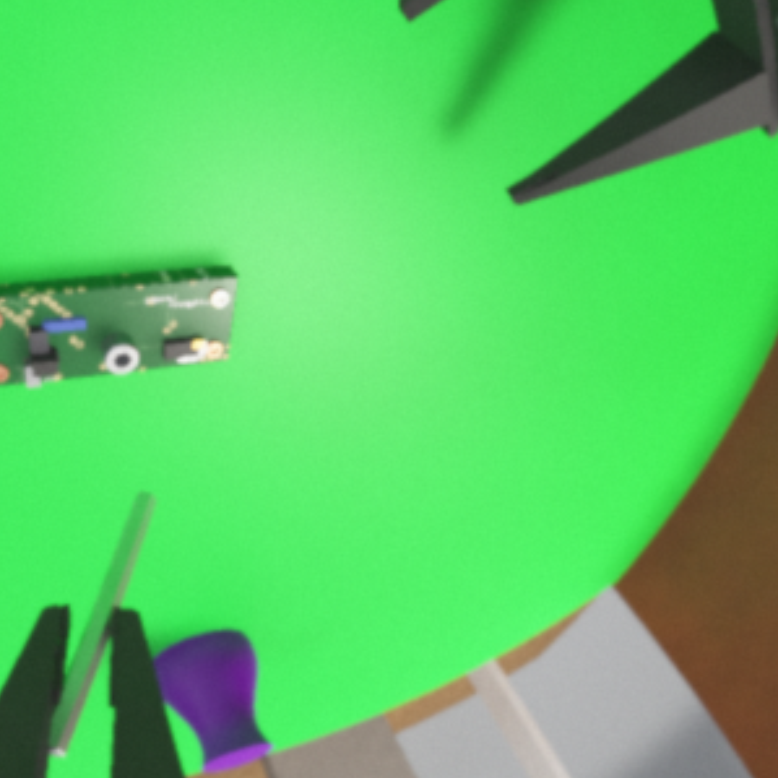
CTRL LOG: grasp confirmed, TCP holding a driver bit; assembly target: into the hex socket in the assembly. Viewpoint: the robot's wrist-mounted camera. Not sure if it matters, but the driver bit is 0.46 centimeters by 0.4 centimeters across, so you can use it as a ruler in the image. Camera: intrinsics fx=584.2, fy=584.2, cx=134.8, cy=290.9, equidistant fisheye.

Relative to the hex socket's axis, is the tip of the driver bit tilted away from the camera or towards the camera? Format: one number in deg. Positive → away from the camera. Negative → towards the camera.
10
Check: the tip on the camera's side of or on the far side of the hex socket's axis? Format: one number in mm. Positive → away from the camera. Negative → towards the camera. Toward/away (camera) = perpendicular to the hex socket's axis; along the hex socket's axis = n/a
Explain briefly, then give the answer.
Tip at (146, 497), hex socket at (122, 360)
Gap along the axis ≈ 40.8 mm
Pushed straight in, it lands at (107, 380)
Its miss has a component of 13.9 px away from the camera
Scale that way ≈ 3.07 px/mm
Offset = 13.9 / 3.07 = 4.5 mm
Answer: 4.5
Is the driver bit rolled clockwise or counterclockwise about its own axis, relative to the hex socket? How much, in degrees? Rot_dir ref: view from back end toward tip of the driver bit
Can't tell exactly from this view: probably between 14° clockwise and 28° counterclockwise. A closer look or another angle would help.
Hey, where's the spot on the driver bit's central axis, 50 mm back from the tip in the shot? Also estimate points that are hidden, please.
(64, 715)
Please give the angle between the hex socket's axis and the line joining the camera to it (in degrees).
37°
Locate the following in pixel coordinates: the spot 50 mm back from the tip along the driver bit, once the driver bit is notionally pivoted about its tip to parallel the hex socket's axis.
(224, 720)
